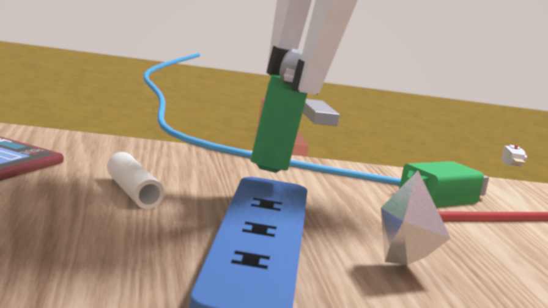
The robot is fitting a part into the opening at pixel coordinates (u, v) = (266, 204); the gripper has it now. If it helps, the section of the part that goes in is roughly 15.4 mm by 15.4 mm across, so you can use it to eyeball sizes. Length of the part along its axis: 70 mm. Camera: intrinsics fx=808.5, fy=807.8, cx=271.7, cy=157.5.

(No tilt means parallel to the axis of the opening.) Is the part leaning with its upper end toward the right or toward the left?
Its upper end is leaning toward the right.
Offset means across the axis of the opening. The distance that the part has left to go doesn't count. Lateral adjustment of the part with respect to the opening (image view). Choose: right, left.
Right
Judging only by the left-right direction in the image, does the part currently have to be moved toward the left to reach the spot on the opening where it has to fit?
No
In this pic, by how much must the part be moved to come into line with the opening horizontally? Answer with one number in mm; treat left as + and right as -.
-2.2 mm
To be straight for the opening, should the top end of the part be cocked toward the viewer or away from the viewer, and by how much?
Away from the viewer, 4°
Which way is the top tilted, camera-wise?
Toward the camera.
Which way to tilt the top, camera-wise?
Away from the camera.
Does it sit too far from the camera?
Yes.
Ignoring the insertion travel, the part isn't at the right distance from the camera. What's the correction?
Bring it closer to the camera.
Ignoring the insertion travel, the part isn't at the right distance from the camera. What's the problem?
It's too far from the camera.
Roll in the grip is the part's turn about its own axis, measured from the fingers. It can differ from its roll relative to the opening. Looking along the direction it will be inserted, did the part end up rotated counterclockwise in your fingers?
No
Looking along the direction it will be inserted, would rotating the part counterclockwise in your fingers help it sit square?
Yes
